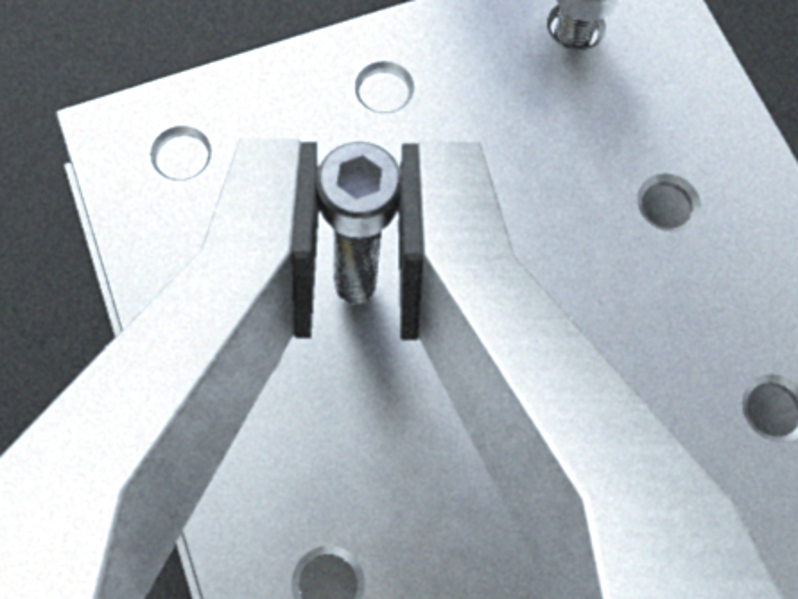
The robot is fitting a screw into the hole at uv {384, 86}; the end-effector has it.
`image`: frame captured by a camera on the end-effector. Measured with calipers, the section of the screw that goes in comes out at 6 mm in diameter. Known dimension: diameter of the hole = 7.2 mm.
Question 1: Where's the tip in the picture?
[355, 284]

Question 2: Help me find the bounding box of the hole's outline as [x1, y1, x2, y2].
[359, 65, 408, 108]

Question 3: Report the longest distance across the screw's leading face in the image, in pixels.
43 px

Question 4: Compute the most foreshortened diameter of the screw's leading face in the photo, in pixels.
41 px

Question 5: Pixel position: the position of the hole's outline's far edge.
[385, 65]

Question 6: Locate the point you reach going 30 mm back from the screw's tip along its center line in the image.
[358, 190]

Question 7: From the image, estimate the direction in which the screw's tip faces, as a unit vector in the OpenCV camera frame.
[-0.02, 0.43, 0.90]

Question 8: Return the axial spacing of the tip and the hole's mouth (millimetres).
1.9 mm

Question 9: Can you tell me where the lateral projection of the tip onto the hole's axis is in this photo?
[384, 80]

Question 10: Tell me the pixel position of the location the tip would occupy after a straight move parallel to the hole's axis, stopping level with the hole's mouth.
[354, 288]

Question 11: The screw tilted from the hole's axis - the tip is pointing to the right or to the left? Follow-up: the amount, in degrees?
Left, 1 degree

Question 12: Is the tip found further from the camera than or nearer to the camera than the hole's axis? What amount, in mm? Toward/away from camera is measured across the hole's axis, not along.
Nearer, 31.1 mm

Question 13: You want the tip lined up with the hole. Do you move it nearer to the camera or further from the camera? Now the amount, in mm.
Further, 31.1 mm

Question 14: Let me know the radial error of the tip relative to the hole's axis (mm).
31.2 mm
